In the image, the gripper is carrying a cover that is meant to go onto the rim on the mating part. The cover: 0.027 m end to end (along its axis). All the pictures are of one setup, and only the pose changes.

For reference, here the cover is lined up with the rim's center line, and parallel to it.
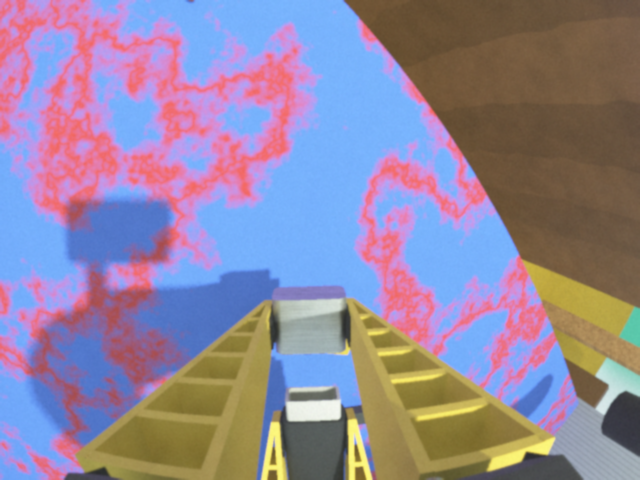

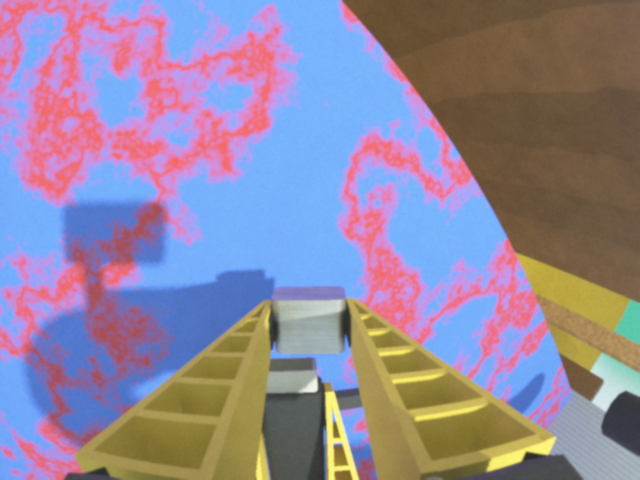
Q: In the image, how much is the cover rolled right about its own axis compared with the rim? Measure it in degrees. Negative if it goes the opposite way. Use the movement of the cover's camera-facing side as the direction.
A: -5
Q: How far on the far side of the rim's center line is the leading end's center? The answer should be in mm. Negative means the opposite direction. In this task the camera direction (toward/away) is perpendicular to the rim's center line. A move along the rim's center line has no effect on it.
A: -3.5
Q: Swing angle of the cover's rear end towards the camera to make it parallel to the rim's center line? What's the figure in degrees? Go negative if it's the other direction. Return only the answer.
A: 0
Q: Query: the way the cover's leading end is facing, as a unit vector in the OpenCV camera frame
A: [0.02, 0.98, 0.21]

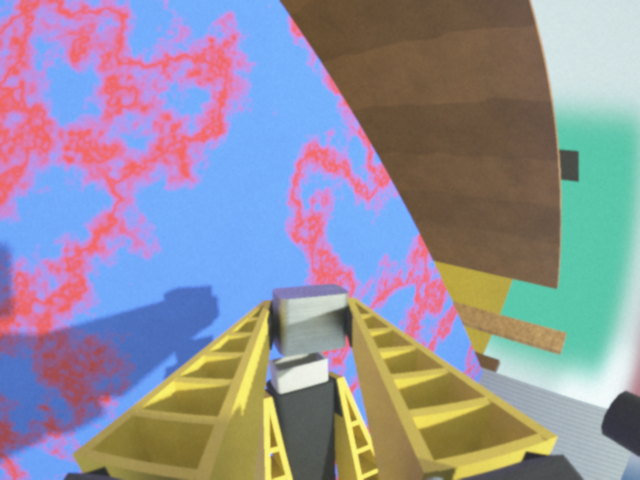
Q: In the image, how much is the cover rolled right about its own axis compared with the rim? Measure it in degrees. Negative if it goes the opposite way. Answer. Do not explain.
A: -5
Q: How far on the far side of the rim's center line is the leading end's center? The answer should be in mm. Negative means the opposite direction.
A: -6.3
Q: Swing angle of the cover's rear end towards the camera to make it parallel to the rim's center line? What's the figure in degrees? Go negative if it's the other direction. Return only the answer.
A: 1
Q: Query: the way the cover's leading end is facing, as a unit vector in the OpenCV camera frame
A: [-0.02, 0.99, 0.14]

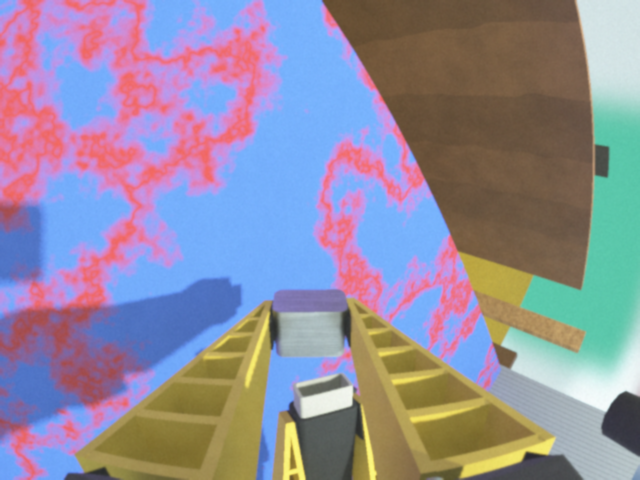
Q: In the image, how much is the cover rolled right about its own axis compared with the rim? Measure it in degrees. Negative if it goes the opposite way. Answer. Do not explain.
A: -19
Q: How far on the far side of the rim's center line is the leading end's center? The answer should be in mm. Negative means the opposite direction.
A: 8.0
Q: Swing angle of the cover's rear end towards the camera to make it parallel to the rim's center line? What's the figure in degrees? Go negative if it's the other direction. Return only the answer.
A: -12
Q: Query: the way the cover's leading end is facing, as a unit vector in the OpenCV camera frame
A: [-0.01, 0.91, 0.41]
